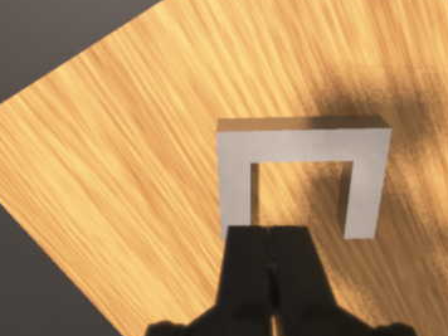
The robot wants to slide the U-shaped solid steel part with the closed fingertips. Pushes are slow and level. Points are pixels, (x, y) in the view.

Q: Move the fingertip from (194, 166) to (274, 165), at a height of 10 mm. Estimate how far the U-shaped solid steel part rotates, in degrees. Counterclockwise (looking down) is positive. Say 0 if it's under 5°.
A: 0
